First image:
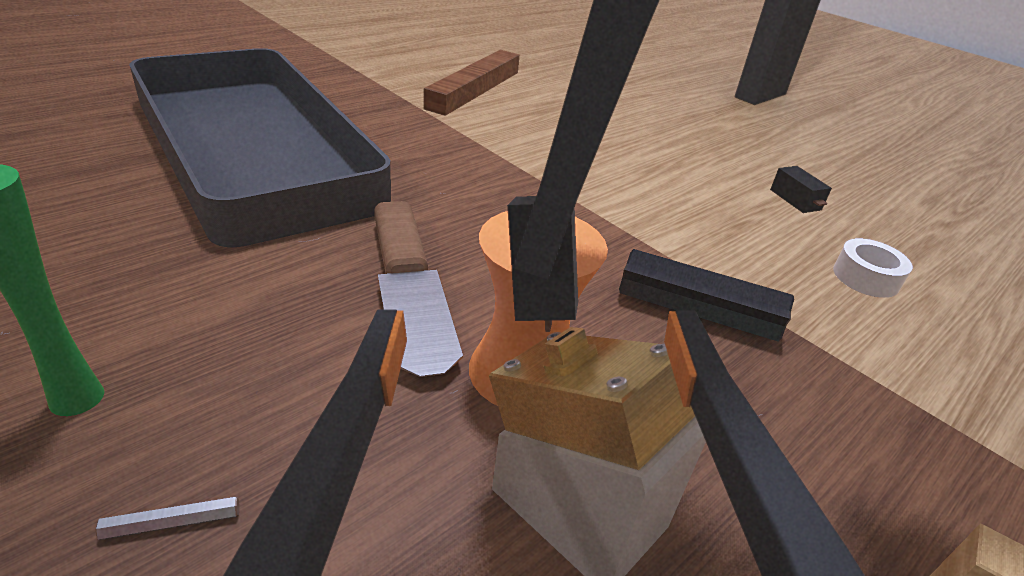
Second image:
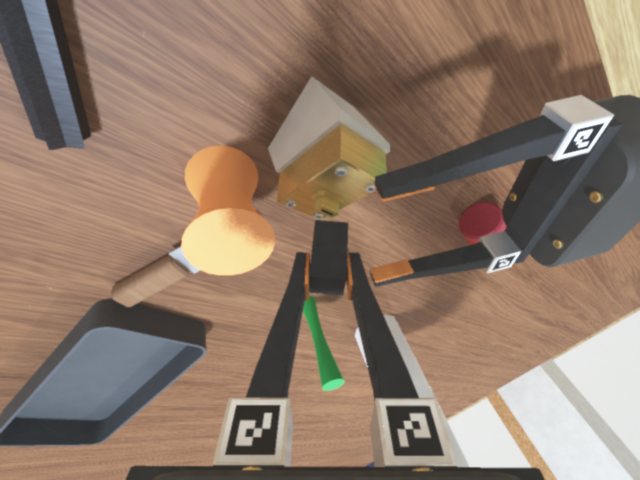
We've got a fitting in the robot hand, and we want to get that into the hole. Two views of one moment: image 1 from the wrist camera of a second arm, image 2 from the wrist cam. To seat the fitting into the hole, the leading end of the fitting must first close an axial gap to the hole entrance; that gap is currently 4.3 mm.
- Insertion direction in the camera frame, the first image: [0.26, 0.93, 0.27]
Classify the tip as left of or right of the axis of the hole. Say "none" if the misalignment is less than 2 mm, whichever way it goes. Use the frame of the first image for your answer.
Left
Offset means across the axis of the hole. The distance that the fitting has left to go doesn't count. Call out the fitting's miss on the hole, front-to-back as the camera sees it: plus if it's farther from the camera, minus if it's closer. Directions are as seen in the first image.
-1.8 mm
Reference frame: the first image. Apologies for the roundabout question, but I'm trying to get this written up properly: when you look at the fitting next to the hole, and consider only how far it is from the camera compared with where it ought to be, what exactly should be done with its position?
Move it farther from the camera
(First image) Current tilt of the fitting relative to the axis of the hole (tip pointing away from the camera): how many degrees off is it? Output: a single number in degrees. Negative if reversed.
0
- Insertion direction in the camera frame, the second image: [0.04, -0.92, 0.39]
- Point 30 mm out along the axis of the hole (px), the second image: [325, 268]
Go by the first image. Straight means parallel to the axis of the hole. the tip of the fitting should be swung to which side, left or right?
right
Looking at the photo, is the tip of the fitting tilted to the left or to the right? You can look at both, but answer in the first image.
To the left.
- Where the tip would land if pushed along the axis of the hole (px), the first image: [552, 341]
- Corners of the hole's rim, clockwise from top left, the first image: [553, 341], [571, 330], [575, 330], [558, 342]
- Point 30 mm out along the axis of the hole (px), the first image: [537, 236]
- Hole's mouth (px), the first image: [564, 336]
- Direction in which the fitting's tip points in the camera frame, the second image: [0.08, -0.82, 0.56]
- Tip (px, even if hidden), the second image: [331, 223]
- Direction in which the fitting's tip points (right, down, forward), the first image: [0.06, 0.96, 0.26]
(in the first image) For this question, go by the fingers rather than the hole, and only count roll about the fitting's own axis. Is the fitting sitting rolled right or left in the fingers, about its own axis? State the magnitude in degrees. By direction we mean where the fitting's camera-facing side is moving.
Left, 2°
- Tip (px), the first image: [548, 328]
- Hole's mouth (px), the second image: [327, 212]
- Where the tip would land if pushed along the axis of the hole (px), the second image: [331, 215]
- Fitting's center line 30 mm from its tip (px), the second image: [327, 274]
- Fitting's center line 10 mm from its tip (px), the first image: [546, 293]
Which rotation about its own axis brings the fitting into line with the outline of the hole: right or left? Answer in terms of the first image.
Left
